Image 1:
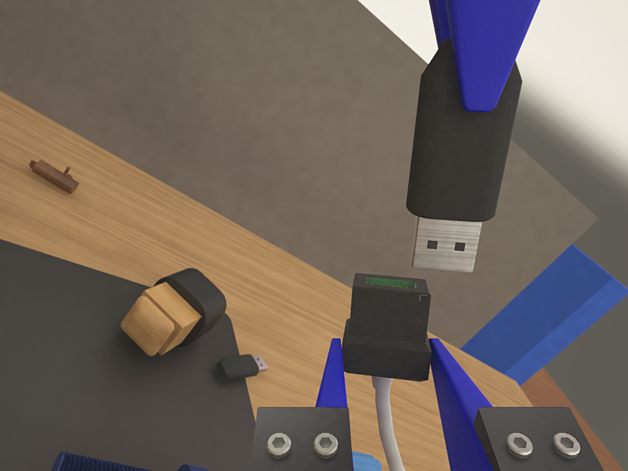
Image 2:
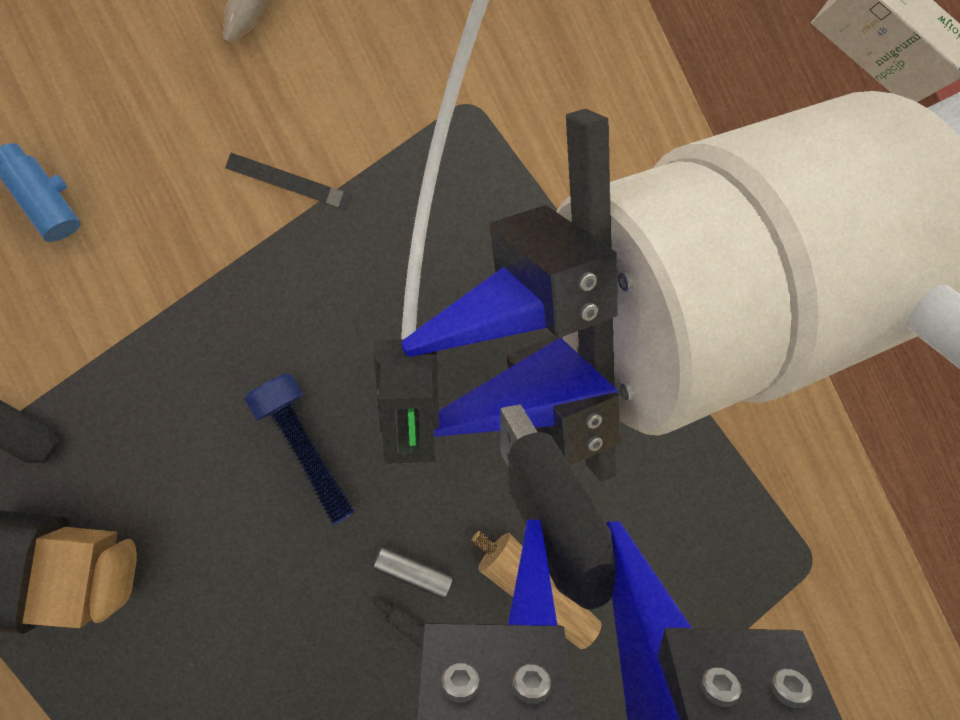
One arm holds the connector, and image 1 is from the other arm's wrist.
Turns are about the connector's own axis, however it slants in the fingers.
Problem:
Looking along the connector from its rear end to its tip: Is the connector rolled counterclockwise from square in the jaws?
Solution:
Yes

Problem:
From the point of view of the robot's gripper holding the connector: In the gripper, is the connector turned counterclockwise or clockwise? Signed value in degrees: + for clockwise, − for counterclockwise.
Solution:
-3

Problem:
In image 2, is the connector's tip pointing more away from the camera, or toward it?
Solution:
Away
